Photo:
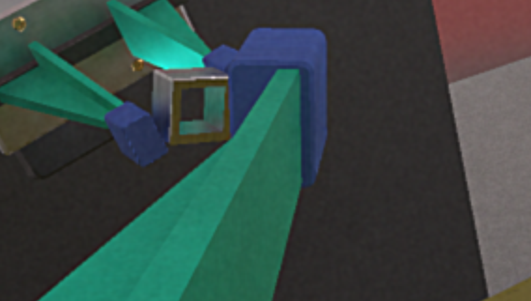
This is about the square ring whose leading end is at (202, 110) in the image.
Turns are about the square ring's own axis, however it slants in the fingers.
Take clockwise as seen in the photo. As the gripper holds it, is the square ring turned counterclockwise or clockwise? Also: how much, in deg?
Clockwise, 28.4 degrees

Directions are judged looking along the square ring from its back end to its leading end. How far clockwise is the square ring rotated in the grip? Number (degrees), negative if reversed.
-28.4

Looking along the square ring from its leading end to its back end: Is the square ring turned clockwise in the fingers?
Yes

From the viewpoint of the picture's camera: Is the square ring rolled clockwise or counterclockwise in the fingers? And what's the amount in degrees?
Clockwise, 28.4 degrees
